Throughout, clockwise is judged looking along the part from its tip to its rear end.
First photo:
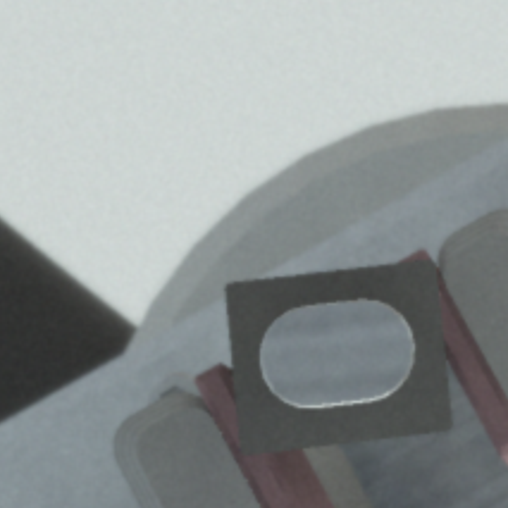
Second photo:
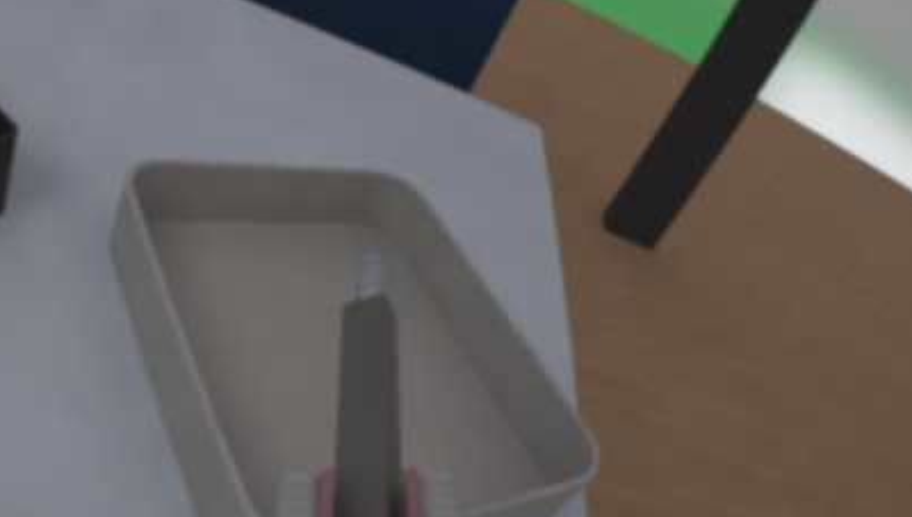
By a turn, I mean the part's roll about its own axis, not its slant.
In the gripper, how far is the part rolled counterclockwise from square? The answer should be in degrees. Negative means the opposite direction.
-22.9
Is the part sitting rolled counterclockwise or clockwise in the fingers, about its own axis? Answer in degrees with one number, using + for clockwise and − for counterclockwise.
+22.9
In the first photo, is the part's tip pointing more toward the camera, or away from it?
toward
